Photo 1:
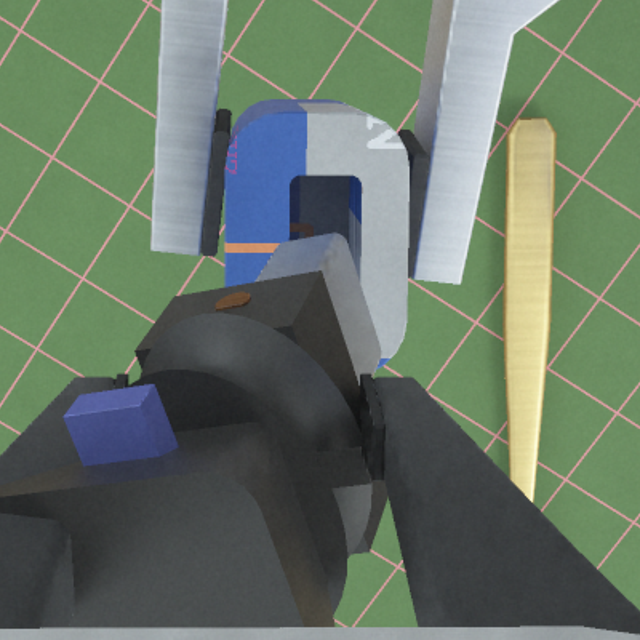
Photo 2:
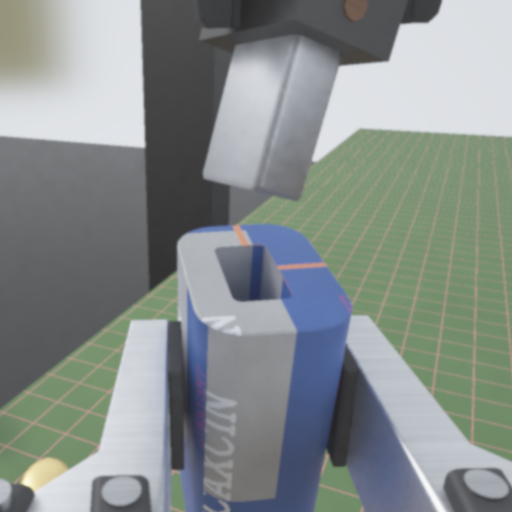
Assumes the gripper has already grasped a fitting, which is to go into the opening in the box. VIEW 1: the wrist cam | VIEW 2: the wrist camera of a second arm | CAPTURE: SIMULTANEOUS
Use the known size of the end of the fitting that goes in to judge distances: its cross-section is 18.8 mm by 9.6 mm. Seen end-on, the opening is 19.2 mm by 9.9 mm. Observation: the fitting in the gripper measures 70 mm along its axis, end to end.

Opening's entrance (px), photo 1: (325, 244)
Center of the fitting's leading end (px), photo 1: (330, 299)
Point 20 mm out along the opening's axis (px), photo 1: (334, 266)
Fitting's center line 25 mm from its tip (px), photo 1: (279, 400)
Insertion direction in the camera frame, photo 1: [-0.02, -0.13, 0.99]
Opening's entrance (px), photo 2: (250, 270)
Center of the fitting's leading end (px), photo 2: (248, 189)
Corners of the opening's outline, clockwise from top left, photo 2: (213, 247), (264, 244), (294, 298), (234, 302)
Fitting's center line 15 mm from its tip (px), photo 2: (272, 99)
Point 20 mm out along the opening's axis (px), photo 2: (258, 159)
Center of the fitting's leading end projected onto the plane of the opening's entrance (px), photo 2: (243, 256)
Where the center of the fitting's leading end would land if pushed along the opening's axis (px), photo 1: (325, 283)

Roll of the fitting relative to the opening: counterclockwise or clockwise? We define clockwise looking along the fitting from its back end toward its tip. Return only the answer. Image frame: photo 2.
Counterclockwise

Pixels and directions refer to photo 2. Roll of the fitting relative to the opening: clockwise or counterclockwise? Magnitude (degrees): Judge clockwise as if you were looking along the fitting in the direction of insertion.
16 deg counterclockwise

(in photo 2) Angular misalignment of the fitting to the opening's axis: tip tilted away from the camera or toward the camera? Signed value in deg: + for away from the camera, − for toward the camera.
-22

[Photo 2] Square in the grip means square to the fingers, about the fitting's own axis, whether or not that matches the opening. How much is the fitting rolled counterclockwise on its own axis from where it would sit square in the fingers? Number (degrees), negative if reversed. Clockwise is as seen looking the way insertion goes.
19

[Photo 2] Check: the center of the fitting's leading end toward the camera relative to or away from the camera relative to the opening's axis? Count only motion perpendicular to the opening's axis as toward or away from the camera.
Away

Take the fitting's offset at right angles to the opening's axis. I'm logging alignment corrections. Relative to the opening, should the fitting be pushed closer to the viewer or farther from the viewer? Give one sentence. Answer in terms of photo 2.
It should be pushed closer to the viewer.

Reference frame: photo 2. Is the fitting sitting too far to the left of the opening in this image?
Yes

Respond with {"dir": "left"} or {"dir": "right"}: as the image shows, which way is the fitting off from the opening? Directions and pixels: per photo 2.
{"dir": "left"}

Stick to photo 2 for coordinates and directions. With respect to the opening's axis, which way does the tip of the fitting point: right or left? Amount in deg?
11 deg left
